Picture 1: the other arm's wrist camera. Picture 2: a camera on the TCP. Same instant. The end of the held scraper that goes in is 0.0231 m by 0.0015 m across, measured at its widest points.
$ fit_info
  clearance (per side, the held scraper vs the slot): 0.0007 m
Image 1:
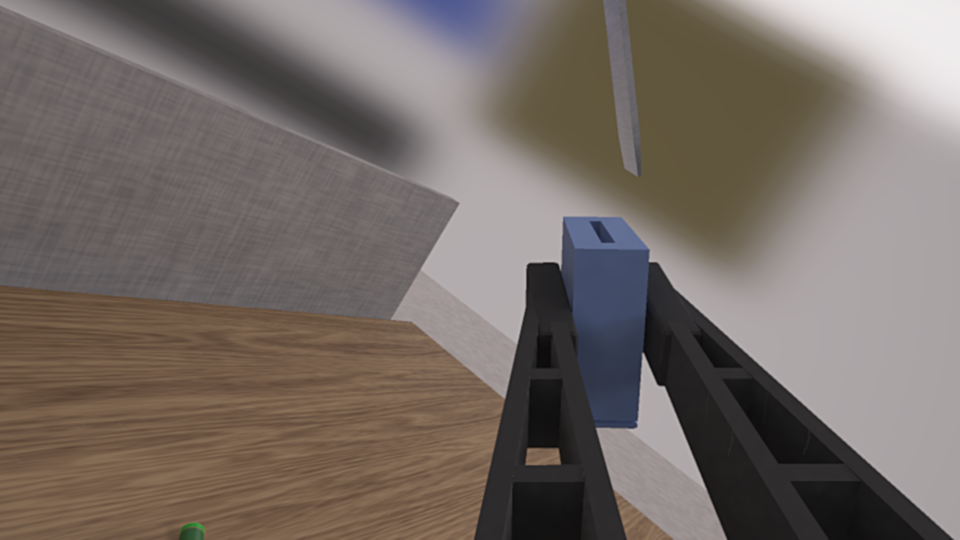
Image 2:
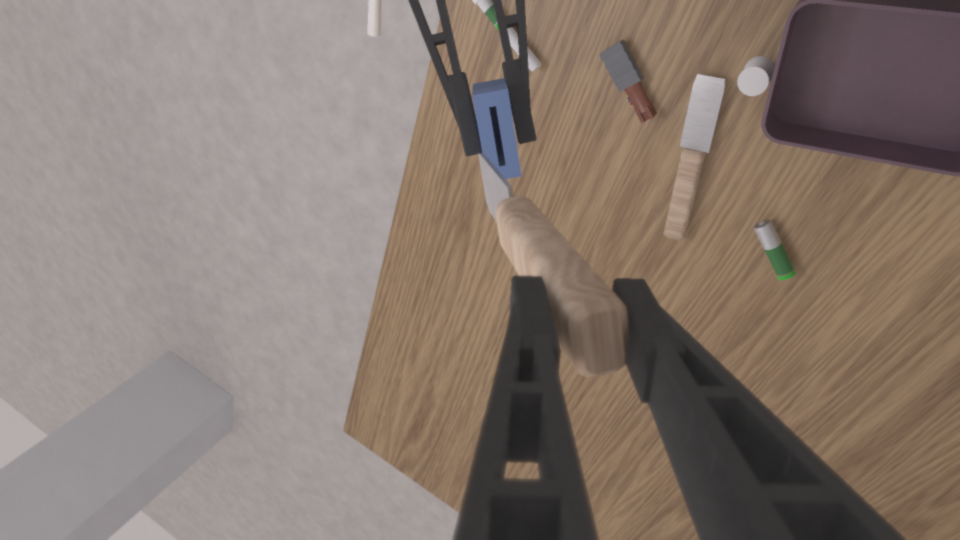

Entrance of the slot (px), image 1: [601, 230]
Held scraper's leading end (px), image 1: [632, 172]
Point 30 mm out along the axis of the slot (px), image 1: [608, 88]
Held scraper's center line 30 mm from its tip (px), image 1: [617, 38]
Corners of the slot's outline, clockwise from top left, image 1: [588, 220], [600, 220], [615, 242], [601, 242]
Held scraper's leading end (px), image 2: [483, 178]
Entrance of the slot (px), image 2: [497, 136]
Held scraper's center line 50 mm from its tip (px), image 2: [509, 214]
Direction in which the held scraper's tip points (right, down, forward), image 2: [-0.17, -0.36, 0.92]
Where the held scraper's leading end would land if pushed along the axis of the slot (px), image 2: [483, 171]
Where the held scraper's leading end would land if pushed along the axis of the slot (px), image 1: [629, 220]
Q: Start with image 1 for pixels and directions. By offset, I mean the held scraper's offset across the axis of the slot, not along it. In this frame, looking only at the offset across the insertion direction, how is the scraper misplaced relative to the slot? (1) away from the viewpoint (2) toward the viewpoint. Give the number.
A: 1
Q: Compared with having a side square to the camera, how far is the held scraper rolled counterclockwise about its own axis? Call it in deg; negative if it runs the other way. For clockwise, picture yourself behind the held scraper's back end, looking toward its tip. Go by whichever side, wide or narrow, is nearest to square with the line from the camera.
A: 8.1
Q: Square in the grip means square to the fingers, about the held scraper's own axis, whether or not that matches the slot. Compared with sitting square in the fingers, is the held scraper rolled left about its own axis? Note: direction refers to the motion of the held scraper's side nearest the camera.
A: No
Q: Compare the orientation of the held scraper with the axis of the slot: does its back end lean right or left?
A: Left
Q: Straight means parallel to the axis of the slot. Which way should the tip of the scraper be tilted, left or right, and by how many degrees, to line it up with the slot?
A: Left, 9.5 degrees
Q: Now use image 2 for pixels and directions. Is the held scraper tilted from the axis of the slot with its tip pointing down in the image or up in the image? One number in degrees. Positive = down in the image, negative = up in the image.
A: 0.7
